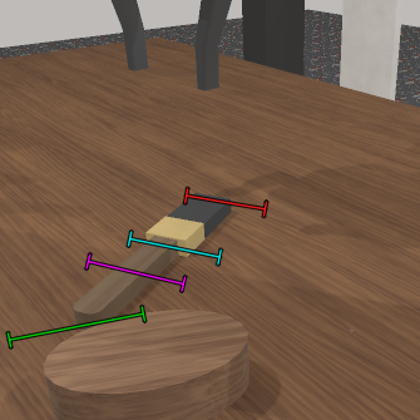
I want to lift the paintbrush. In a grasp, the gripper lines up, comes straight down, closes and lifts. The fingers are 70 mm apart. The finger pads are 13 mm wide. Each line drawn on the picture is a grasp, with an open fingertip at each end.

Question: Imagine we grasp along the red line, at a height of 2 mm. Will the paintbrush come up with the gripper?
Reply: No.
